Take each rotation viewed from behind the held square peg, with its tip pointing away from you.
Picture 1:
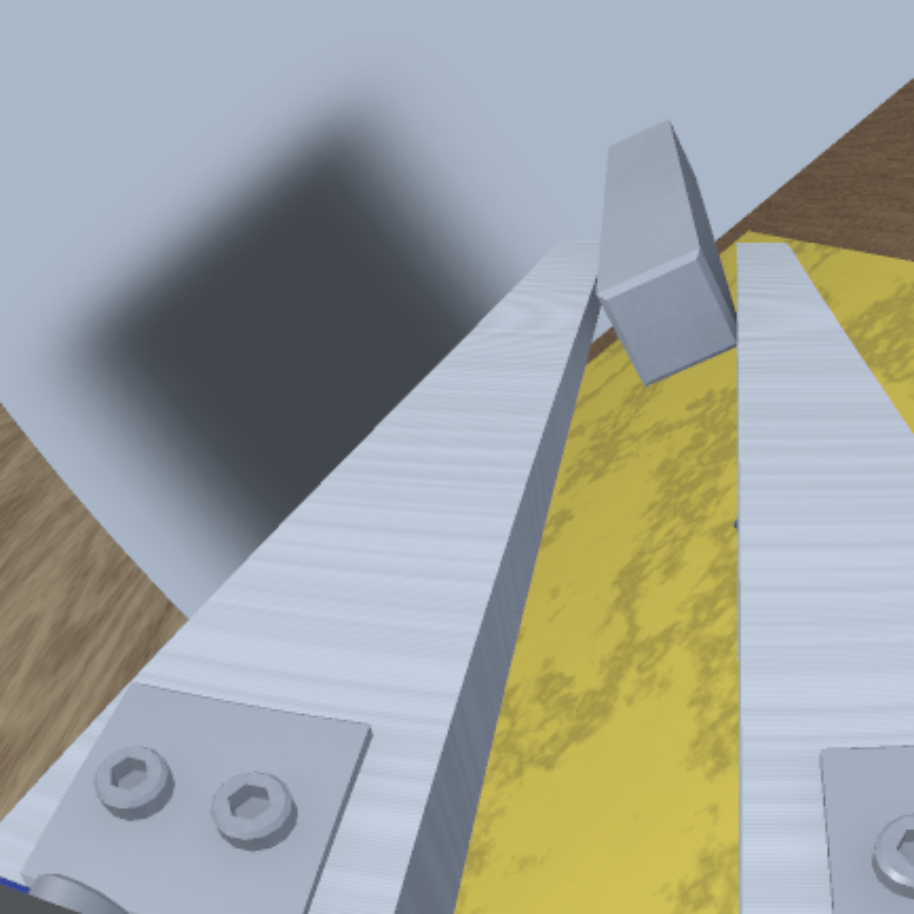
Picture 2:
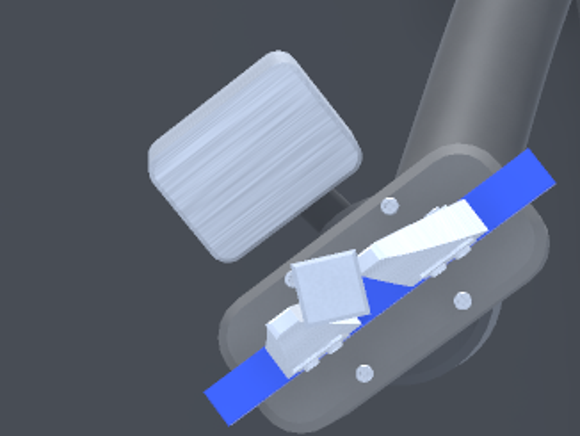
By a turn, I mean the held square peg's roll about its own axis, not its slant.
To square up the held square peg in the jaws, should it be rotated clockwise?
yes
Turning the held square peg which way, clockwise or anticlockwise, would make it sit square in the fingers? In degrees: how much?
24.1° clockwise
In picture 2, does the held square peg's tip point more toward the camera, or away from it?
toward
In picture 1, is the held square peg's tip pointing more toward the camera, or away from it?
away
